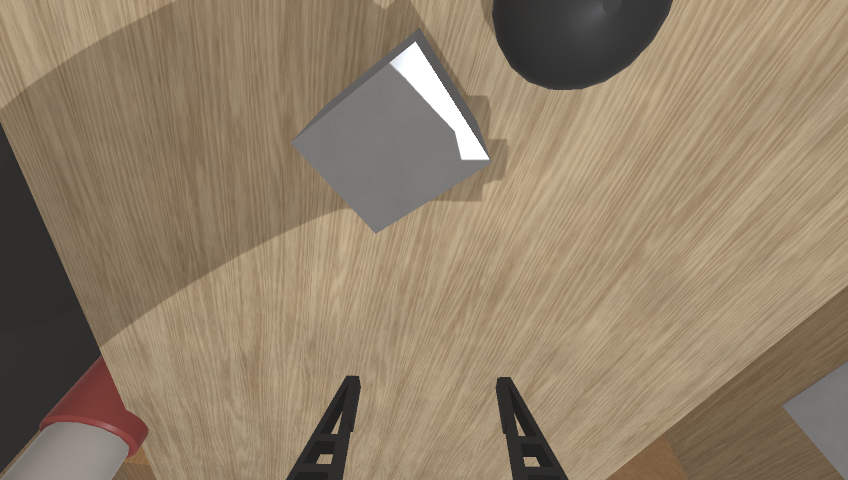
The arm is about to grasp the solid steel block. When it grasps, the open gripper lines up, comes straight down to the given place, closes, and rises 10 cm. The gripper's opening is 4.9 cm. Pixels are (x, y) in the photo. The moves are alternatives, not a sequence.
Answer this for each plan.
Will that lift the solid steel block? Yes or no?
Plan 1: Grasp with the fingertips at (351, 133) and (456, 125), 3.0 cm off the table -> No
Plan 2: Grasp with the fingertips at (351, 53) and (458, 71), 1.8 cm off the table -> No
